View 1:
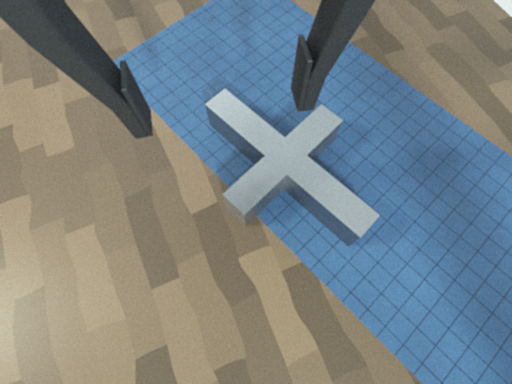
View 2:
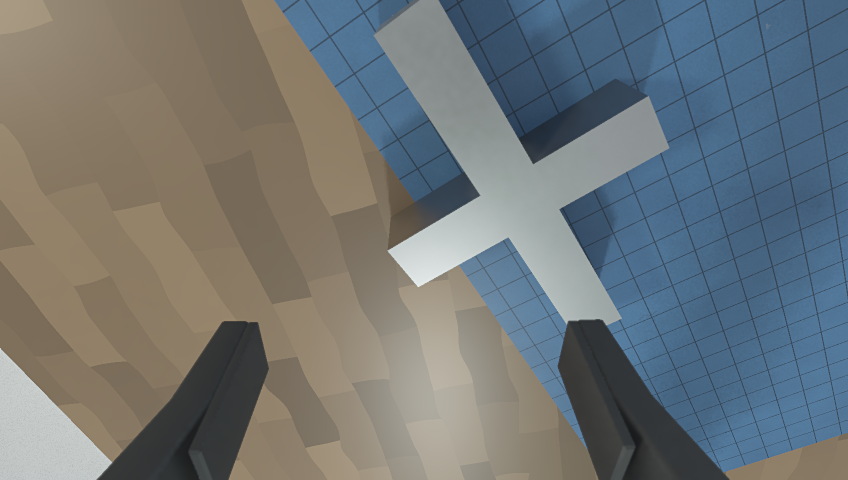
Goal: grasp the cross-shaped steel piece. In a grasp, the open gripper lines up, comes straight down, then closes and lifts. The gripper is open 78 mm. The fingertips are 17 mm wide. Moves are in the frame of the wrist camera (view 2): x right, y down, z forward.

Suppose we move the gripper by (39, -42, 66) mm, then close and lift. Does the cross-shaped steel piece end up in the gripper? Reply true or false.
true
